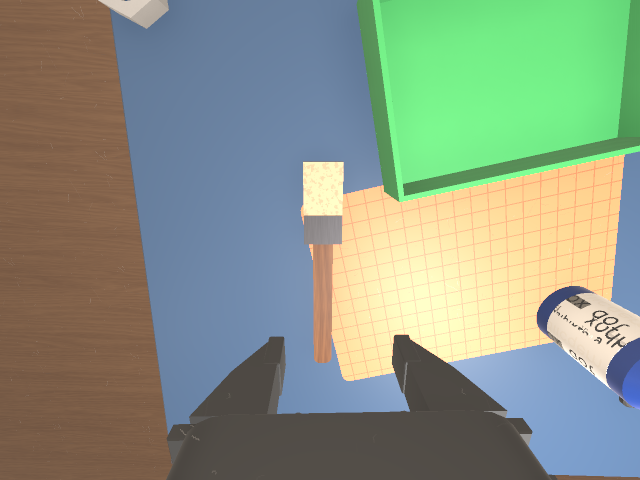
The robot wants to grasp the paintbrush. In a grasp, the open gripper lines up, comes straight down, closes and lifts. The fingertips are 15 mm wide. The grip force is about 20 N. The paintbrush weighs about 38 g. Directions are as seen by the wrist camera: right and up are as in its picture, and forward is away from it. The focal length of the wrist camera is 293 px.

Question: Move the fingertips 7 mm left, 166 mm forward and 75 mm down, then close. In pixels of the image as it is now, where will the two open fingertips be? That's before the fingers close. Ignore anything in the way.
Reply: (297, 362) and (347, 361)

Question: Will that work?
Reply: No

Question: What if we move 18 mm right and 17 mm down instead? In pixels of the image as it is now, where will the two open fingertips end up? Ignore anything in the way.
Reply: (321, 386) and (428, 384)

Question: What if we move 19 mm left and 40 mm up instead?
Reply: (247, 271) and (354, 270)

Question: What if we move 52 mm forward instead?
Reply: (294, 322) and (373, 320)

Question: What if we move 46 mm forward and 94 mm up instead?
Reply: (293, 182) and (375, 181)

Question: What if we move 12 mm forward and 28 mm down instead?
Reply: (287, 394) and (387, 393)

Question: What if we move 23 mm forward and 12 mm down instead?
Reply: (289, 356) and (382, 355)

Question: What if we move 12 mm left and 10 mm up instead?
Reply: (261, 331) and (368, 330)

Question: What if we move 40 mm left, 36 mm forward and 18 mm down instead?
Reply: (228, 358) and (315, 357)
